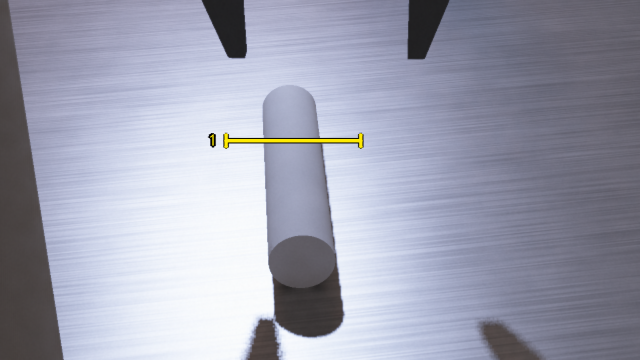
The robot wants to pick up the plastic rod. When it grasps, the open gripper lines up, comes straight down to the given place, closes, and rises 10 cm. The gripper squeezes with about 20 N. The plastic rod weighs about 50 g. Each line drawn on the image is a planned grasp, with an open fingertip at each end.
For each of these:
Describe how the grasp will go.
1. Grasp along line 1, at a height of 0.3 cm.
It's held firmly, and lifts cleanly.
